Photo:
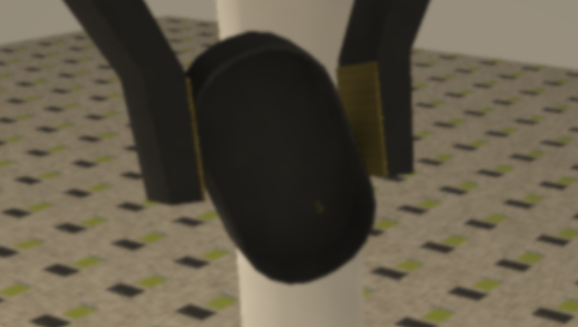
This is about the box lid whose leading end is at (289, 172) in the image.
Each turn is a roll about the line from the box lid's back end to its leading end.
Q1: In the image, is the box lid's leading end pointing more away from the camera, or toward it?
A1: toward
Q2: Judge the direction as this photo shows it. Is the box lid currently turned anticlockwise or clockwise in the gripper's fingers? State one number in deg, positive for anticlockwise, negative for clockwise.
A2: 21.8
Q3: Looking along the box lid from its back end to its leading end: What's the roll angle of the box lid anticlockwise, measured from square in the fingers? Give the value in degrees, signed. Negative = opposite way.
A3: -21.8
